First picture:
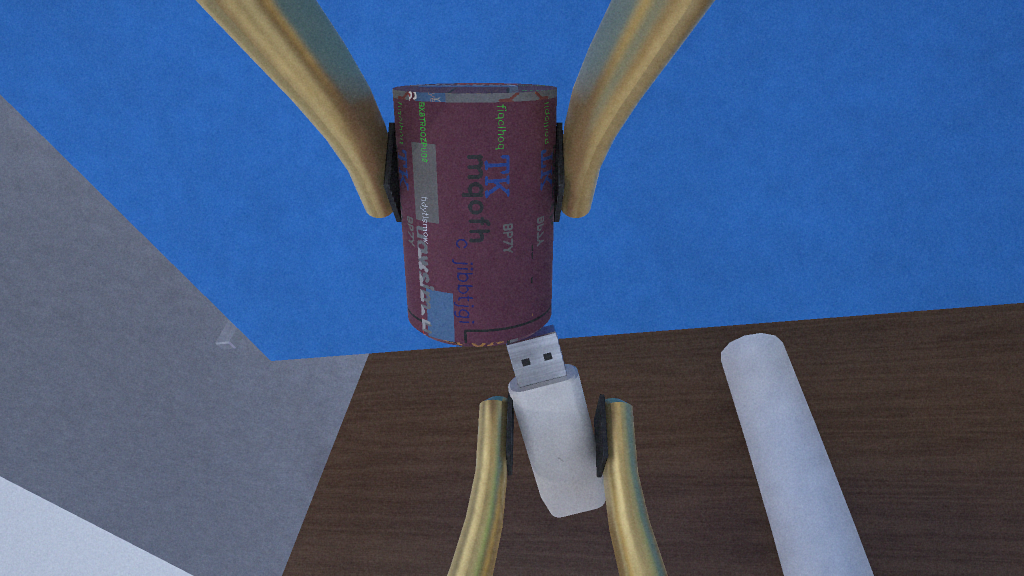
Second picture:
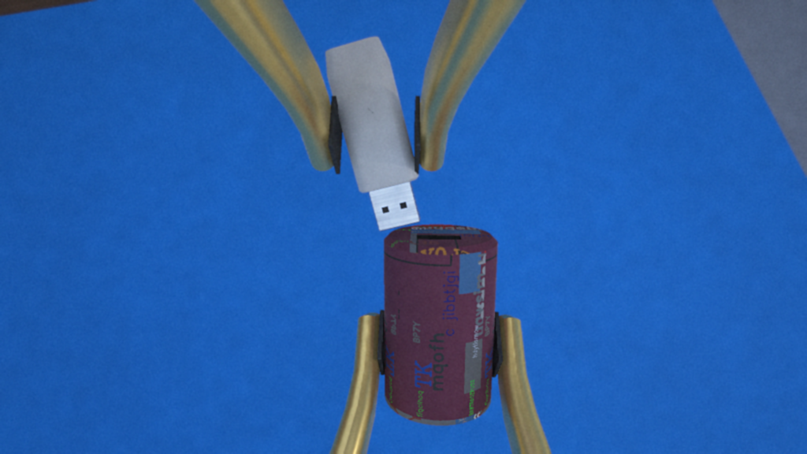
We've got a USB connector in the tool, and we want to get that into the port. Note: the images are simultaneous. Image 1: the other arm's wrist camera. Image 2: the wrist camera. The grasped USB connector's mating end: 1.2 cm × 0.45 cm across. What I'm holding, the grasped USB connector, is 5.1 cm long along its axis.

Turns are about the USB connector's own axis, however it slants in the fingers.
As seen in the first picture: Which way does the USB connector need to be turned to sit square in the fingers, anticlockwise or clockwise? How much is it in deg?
clockwise, 5°
